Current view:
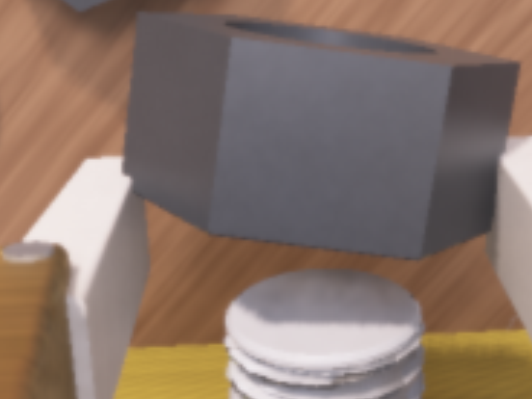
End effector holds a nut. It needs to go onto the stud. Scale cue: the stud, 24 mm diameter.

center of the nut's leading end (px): (305, 210)
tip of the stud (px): (322, 308)
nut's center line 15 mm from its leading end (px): (323, 84)
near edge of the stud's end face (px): (325, 355)
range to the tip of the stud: 14.7 cm
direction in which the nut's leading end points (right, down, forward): [-0.13, 0.96, 0.24]
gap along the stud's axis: 10 mm
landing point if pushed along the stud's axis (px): (309, 286)
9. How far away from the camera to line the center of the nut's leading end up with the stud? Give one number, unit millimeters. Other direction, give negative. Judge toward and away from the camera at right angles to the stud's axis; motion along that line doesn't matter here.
-6
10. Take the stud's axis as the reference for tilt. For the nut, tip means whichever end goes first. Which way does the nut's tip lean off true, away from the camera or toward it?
Toward
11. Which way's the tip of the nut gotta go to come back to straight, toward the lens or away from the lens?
Away
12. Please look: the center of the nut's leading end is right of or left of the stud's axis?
left
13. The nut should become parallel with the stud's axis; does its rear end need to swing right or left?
left
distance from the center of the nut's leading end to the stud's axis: 6 mm
